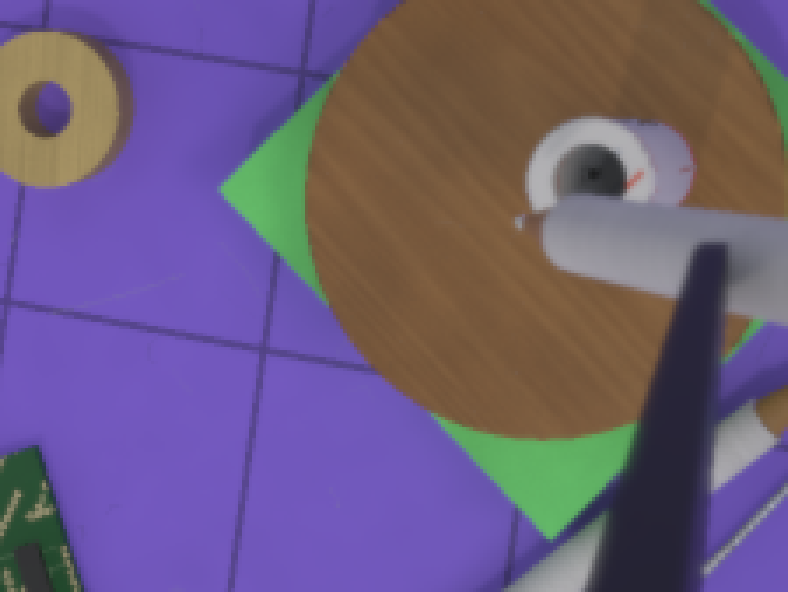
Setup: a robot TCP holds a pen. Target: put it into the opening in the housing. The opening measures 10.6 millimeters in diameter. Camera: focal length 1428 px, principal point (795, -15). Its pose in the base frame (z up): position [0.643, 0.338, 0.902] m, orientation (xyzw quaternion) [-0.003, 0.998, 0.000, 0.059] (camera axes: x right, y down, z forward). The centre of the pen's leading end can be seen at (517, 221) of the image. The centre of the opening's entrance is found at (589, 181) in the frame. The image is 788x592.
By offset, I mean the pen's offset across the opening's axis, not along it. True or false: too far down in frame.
True

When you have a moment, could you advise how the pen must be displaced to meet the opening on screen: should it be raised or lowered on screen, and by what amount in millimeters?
Raised, 5 mm

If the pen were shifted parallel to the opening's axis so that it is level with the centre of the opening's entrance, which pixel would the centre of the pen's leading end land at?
(528, 217)

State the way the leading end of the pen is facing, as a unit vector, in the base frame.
[0.61, 0.08, -0.79]

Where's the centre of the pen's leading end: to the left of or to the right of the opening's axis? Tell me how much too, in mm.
Left, 8 mm

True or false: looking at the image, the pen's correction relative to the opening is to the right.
True

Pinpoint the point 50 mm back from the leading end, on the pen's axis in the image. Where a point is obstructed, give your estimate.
(685, 252)

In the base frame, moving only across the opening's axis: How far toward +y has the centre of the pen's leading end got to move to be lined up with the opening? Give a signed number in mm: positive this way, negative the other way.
-5

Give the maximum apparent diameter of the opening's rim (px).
77 px

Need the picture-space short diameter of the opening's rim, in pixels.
75 px

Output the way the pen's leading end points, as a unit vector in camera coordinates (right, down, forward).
[-0.52, 0.07, 0.85]

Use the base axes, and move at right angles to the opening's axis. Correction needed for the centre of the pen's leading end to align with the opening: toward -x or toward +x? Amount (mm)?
-x, 8 mm

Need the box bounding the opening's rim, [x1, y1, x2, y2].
[552, 143, 627, 219]

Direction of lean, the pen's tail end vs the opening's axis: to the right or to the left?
Right

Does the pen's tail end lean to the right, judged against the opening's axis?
Yes

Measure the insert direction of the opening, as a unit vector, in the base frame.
[0.10, 0.10, -0.99]

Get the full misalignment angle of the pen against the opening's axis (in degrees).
32.2 deg
